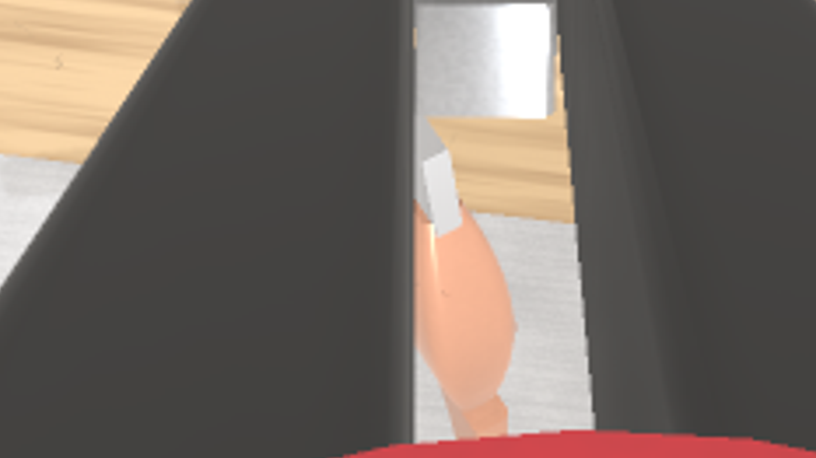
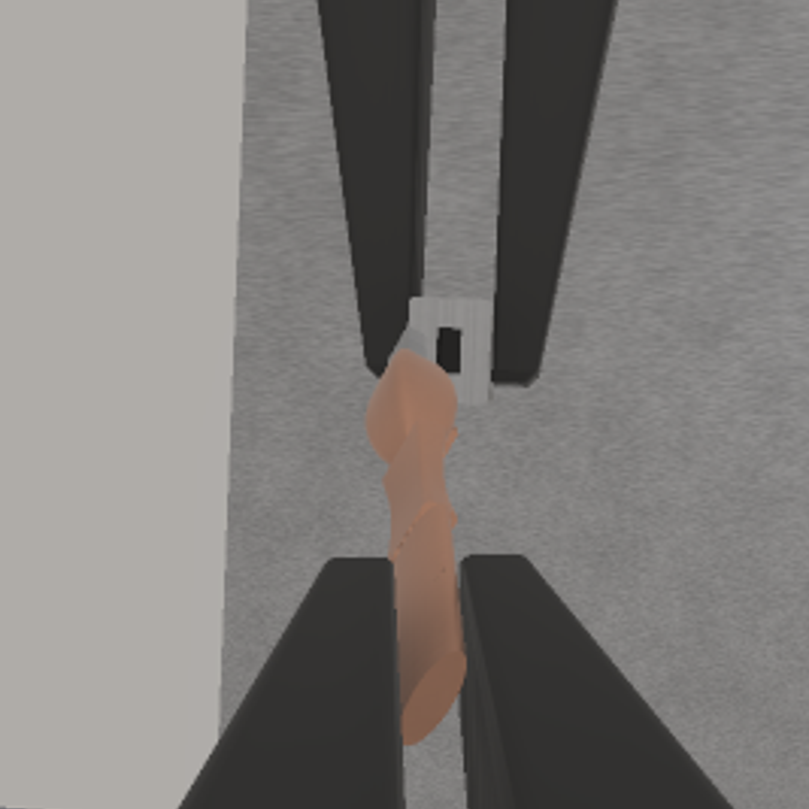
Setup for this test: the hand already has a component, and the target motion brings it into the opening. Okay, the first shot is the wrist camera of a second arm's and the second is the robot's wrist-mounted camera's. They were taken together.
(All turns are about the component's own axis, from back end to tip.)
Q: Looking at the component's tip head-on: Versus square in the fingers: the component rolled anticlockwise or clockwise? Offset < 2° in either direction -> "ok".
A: Anticlockwise
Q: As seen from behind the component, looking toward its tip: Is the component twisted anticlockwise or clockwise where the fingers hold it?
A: Clockwise
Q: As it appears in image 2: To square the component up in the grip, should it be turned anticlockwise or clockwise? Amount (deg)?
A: 29° anticlockwise
